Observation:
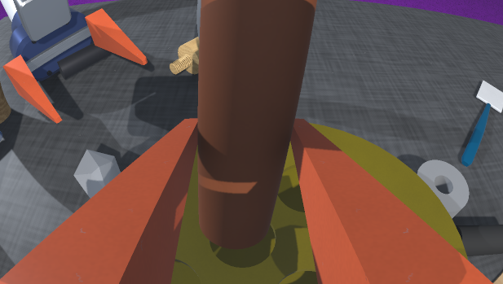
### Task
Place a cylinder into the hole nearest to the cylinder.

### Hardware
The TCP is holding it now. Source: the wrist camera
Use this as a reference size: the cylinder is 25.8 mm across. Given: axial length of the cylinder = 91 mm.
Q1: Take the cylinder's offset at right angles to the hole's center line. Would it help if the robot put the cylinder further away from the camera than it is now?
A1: No

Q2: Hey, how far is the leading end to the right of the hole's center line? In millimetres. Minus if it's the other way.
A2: -3

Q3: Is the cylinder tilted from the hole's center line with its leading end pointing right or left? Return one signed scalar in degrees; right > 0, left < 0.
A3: -6

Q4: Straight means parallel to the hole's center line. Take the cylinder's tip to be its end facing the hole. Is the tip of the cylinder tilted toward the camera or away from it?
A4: toward

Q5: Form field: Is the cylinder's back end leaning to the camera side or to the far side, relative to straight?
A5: The back end leans 11° to the far side.
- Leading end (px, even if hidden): [234, 222]
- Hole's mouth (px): [242, 236]
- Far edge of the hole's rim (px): [241, 208]
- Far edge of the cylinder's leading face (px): [233, 201]
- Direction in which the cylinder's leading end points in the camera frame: [-0.09, 0.86, 0.50]
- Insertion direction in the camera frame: [0.00, 0.76, 0.65]
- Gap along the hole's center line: 11 mm
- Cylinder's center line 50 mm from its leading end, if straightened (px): [228, 129]
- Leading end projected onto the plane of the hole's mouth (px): [234, 234]
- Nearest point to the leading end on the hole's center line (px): [242, 225]
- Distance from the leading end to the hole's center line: 3 mm
